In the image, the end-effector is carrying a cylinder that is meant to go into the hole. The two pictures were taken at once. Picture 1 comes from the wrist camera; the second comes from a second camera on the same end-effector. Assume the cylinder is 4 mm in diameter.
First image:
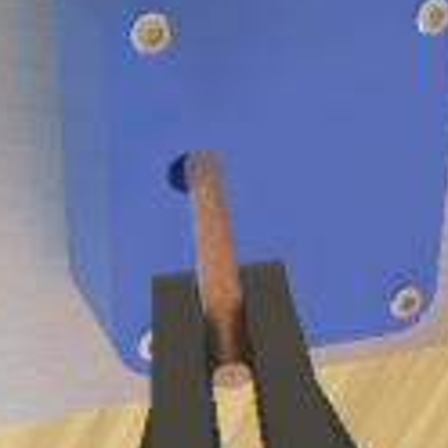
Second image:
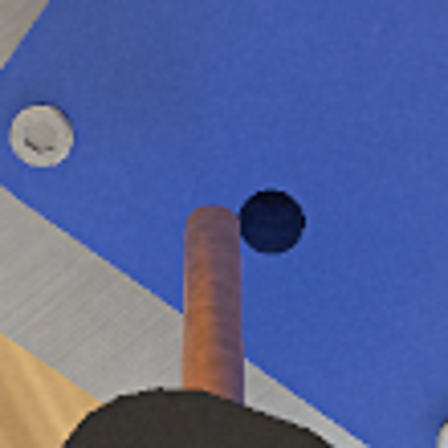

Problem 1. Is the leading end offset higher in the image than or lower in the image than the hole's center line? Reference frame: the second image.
Higher
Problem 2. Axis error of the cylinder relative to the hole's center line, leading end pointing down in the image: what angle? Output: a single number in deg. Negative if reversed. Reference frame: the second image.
-20
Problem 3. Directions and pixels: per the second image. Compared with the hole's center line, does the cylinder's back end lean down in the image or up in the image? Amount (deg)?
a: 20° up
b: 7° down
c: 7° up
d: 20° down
d
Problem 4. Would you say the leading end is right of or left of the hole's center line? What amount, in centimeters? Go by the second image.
Left, 0.4 cm
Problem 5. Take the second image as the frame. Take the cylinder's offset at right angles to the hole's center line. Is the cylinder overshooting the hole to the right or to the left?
left
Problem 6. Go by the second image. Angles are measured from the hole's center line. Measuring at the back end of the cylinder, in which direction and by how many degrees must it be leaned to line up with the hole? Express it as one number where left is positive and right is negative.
+3°
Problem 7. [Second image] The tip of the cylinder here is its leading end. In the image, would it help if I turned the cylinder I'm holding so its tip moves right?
Yes
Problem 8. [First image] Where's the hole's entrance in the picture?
(187, 173)
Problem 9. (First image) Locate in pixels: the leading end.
(202, 163)
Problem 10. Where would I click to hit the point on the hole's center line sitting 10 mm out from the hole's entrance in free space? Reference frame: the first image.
(215, 202)
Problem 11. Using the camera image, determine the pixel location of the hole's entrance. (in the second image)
(271, 222)
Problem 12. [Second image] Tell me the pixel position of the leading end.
(212, 226)
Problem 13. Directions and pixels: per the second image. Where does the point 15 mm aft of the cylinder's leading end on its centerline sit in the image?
(212, 357)
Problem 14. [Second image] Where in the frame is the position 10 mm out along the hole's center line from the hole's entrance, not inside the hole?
(268, 256)
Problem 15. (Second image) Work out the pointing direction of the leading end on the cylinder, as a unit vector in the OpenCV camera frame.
[0.00, -0.71, 0.70]
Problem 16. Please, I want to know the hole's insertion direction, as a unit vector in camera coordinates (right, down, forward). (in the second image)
[0.05, -0.42, 0.90]
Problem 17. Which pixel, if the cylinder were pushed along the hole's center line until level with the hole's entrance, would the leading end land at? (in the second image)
(218, 199)
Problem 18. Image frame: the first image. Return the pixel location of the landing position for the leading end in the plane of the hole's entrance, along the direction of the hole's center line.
(179, 141)
